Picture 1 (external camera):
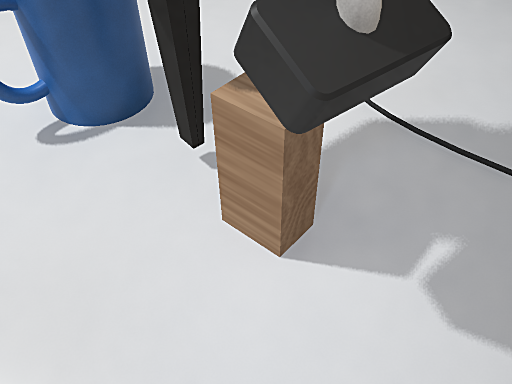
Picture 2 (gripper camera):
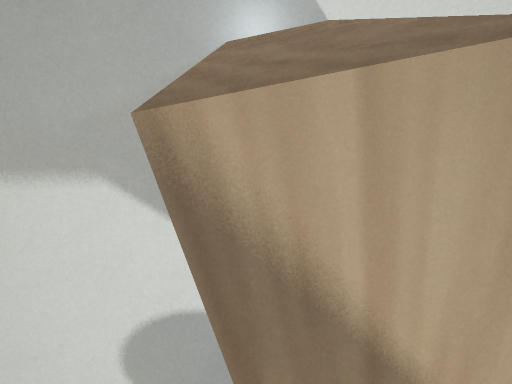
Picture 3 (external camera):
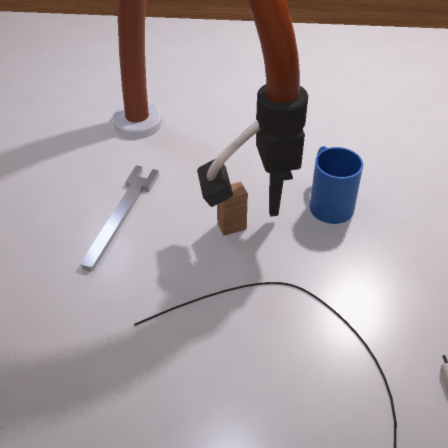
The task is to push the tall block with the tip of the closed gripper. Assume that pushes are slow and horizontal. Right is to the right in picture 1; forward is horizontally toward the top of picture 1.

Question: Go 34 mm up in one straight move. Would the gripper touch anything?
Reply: No.
